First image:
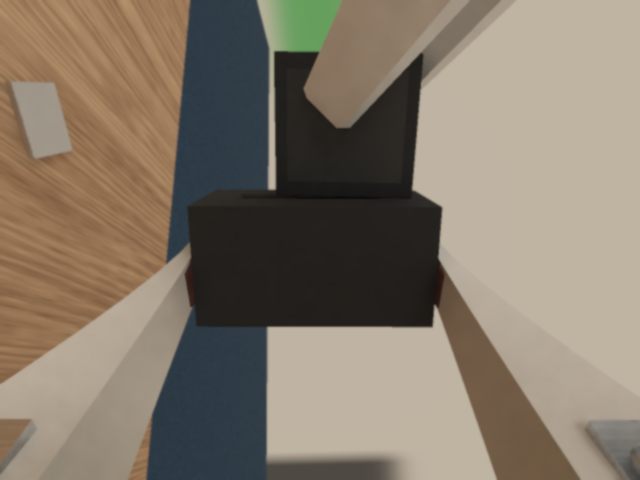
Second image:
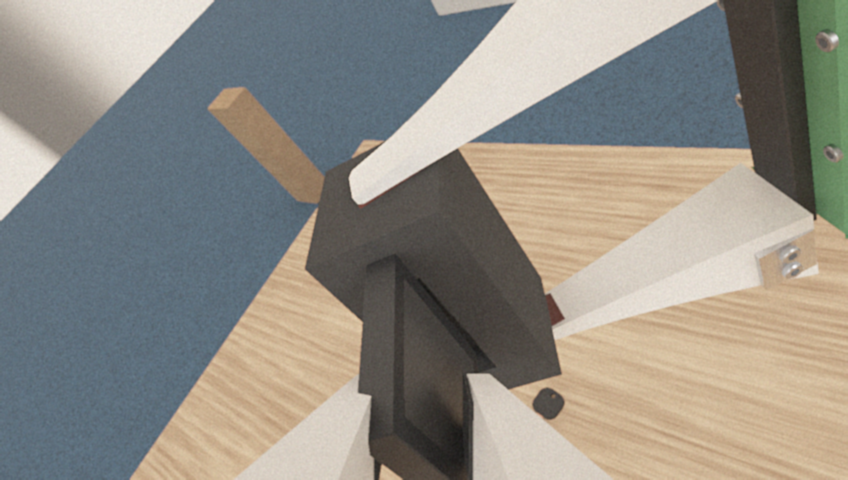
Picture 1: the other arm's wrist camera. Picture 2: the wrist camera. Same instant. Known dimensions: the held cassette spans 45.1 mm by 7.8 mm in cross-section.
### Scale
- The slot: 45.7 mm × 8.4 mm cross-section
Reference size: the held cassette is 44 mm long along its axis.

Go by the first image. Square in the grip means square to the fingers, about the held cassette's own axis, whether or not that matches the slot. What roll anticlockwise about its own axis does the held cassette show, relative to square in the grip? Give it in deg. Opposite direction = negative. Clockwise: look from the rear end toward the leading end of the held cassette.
28

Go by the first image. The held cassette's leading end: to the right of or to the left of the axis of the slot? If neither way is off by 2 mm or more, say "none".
right

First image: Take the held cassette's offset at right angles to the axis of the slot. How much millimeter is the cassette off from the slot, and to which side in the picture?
12.0 mm to the right

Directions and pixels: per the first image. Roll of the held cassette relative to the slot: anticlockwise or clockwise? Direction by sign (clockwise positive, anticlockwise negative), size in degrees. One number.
2

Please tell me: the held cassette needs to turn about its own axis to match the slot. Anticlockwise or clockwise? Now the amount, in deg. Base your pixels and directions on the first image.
anticlockwise, 2 degrees

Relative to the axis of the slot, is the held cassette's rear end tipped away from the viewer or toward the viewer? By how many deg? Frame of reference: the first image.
toward, 2 degrees

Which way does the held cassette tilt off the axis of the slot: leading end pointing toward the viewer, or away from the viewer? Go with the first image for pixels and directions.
away
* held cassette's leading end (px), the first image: (343, 194)
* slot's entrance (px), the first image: (308, 196)
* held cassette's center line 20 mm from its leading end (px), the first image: (345, 134)
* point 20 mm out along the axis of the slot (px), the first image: (307, 136)
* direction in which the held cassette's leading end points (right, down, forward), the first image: [-0.02, 0.96, 0.29]
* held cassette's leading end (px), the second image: (426, 312)
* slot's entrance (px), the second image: (448, 334)
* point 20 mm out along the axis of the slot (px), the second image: (450, 401)
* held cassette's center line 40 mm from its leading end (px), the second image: (433, 465)
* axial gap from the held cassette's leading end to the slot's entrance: 0.6 mm
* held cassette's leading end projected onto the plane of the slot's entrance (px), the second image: (426, 310)
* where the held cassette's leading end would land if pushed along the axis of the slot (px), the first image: (343, 196)

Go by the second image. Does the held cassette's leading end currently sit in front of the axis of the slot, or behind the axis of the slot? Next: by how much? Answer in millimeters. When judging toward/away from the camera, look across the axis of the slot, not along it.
in front, 10.6 mm
